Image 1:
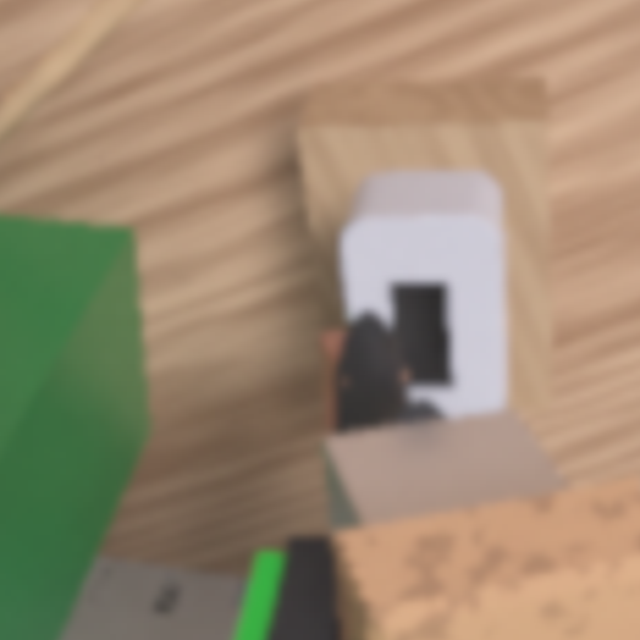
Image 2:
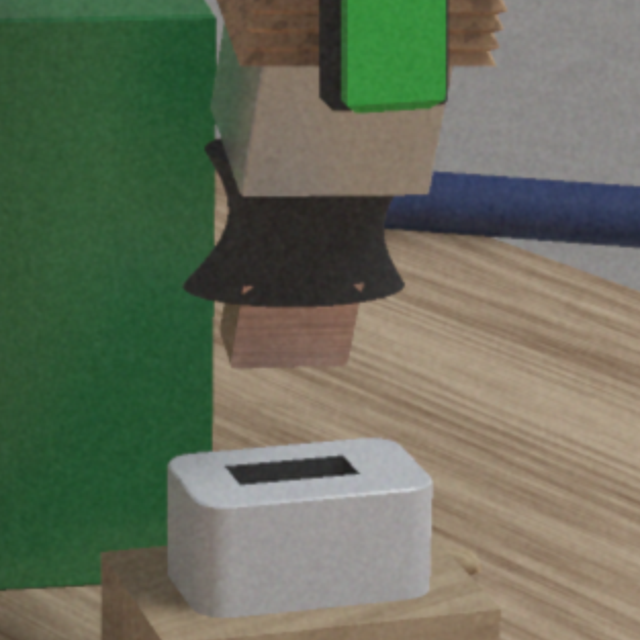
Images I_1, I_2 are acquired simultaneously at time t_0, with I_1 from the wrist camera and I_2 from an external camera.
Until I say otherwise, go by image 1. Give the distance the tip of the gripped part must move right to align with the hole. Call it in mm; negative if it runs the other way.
8.7

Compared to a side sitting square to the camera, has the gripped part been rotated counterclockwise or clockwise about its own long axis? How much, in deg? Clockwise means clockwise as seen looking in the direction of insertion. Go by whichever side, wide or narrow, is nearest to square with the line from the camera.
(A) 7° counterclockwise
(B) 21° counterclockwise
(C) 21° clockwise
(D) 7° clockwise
C

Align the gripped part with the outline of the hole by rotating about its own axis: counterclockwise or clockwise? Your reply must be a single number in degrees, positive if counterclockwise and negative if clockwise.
3

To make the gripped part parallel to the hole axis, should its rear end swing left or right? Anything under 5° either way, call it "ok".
left

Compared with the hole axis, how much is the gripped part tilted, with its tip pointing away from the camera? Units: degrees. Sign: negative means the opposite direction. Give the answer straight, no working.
7

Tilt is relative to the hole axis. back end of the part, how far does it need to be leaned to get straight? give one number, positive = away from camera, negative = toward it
+7°
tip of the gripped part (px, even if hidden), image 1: (351,384)
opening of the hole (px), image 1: (422,336)
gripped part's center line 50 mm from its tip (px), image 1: (461,592)
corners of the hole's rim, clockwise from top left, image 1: (388,281), (447,279), (454,389), (398,390)
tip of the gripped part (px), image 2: (282,351)
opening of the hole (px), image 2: (292,470)
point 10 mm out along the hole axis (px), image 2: (293,404)
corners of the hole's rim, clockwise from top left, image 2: (223,465), (343,454), (361,474), (239,485)
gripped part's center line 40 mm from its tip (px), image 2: (322,126)
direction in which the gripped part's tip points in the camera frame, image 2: [-0.17, 0.81, 0.56]
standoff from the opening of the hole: 15.2 mm
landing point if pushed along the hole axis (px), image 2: (281,449)
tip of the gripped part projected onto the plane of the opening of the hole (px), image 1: (363,332)
